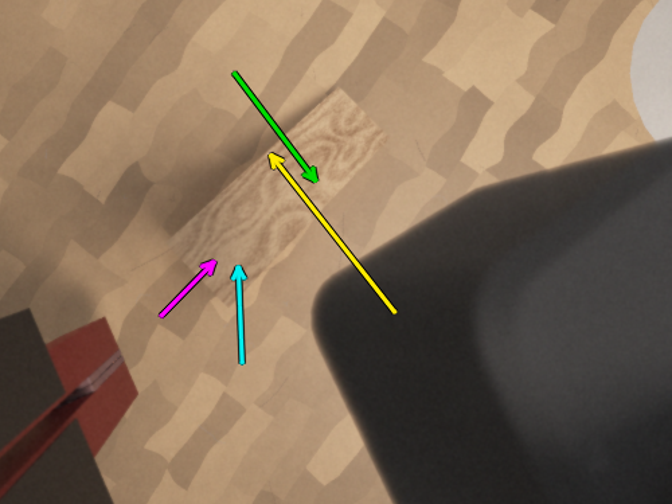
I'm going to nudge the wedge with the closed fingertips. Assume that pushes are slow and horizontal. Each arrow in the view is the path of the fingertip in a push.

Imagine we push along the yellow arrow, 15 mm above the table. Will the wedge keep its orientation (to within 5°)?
No
